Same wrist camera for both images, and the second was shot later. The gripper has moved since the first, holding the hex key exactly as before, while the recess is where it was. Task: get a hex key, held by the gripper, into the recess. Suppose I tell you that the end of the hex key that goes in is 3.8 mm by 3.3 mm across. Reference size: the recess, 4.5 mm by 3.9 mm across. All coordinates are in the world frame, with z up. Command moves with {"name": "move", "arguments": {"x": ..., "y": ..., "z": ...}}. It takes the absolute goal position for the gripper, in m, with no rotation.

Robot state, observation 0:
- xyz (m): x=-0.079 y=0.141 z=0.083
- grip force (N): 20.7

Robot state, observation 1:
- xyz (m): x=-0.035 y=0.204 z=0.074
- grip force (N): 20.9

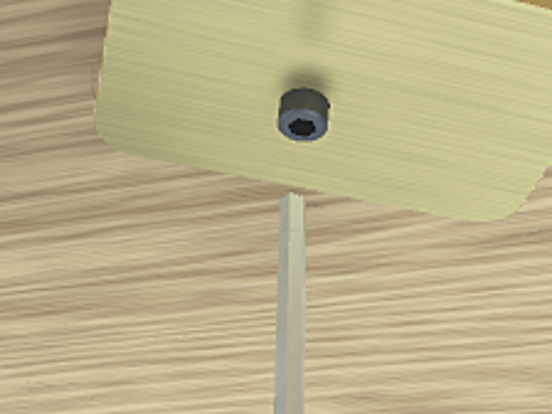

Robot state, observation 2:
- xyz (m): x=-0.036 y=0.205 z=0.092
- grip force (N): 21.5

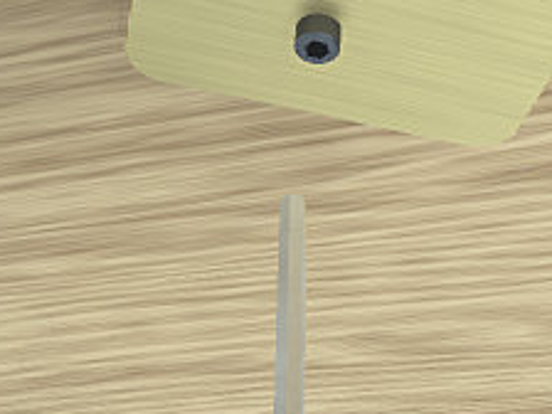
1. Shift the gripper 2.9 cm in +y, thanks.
{"name": "move", "arguments": {"x": -0.036, "y": 0.234, "z": 0.092}}

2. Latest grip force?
21.5 N
